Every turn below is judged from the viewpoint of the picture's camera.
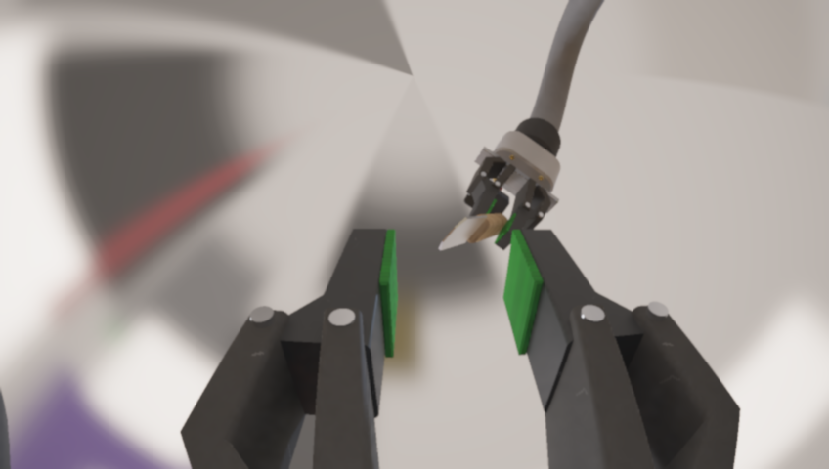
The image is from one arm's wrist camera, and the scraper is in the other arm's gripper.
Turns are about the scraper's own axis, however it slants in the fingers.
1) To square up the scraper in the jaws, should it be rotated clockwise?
No
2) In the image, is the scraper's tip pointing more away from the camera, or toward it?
Toward
